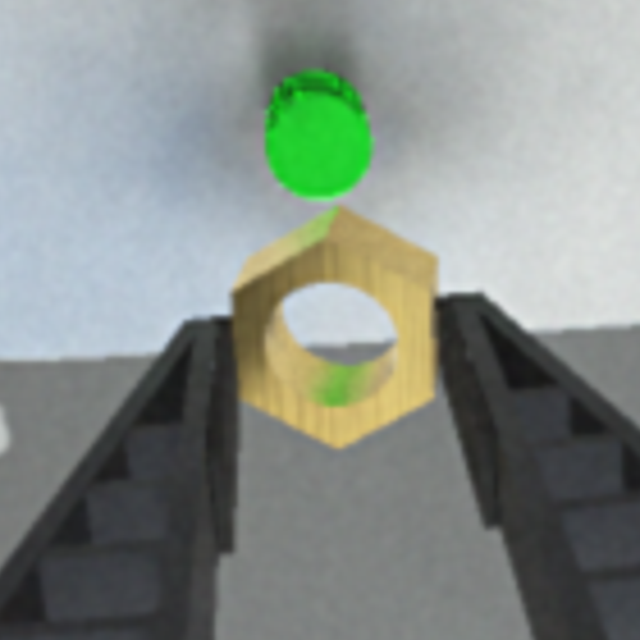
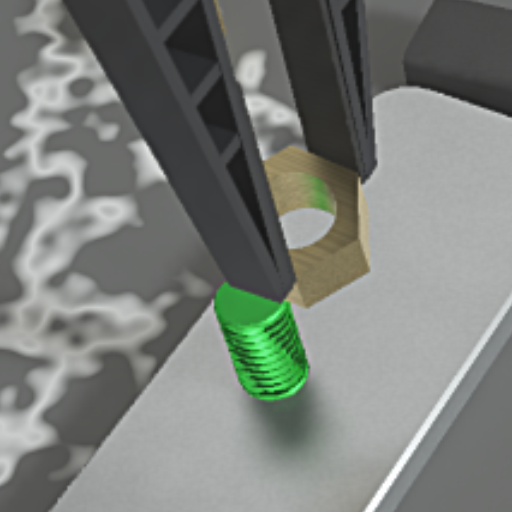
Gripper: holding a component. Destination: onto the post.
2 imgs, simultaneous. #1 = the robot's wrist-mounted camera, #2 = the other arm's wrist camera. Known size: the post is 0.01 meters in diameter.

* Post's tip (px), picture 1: (319, 148)
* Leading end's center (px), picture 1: (345, 306)
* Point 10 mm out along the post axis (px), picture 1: (322, 171)
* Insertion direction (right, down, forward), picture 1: [-0.06, -0.21, 0.98]
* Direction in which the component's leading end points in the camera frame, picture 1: [0.11, -0.31, 0.95]
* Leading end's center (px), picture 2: (305, 245)
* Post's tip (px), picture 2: (249, 298)
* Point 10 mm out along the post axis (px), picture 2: (233, 248)
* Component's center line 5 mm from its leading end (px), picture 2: (297, 224)
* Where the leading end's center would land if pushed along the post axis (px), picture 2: (325, 318)
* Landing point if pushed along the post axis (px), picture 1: (339, 263)
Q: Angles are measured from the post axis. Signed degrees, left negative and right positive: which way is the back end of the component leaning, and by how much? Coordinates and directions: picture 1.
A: -10°
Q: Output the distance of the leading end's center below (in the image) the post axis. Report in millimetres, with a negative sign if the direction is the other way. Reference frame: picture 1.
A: 10.8
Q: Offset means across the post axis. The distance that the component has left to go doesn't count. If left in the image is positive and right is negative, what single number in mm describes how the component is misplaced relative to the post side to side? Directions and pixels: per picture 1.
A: -1.8 mm
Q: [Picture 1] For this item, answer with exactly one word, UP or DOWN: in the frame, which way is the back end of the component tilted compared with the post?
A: DOWN
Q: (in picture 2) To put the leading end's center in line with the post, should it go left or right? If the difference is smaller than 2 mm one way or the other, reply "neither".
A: Left
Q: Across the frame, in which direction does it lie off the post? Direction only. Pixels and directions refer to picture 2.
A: right
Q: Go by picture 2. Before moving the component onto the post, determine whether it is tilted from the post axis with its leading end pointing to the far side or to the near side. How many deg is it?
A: Far side, 11 degrees
